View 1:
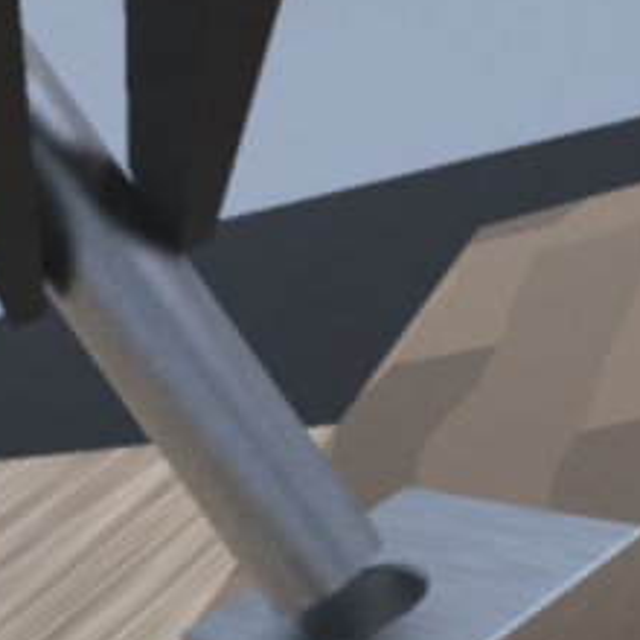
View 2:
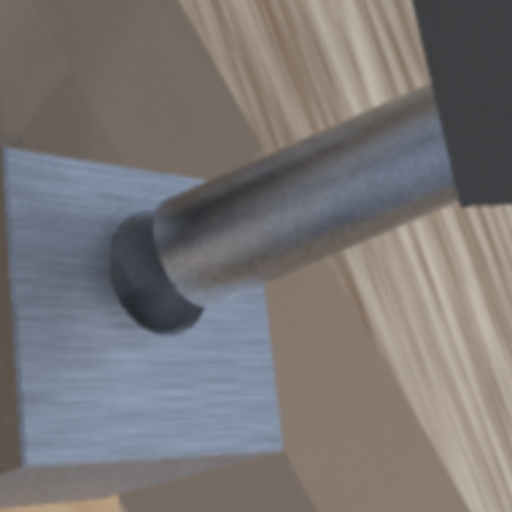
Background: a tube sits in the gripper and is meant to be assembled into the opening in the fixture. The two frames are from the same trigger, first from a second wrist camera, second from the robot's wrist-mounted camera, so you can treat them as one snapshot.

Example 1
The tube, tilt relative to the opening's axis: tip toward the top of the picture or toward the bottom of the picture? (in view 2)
Down
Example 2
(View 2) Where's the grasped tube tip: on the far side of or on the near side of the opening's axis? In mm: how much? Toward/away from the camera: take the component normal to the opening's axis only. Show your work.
View 2: tip at [189, 252], opening at [160, 272]
View 1: tip at [327, 575], opening at [359, 600]
Let g be the gap along the axis, d the offset away from view 2's camera, and s the offset downward in view 2
s ≈ -1.1 mm
In view 2 it looks 4.3 mm out along the axis: 0.7 g + 0.71 d = 4.3
In view 1 it looks -2.4 mm across the axis (right is positive): -0.76 d + 0.65 s = -2.4
Solving: g = 3.9 mm, d = 2.2 mm
So: Far side, 2.2 mm
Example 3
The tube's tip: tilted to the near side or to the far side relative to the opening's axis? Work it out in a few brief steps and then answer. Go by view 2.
If it were straight, the tube would be seen about 46° from end-on
It's seen about 62° from end-on
Its back end leans 62 - 46 = 16° to the far side, so its tip points to the near side
So: Near side
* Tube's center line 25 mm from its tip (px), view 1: [203, 399]
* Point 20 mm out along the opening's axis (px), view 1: [298, 445]
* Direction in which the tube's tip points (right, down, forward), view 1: [0.58, 0.82, -0.02]
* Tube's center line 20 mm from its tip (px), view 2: [319, 196]
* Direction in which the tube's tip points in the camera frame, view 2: [-0.90, 0.39, 0.20]
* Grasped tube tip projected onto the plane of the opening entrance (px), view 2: [169, 260]
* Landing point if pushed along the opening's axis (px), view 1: [339, 606]
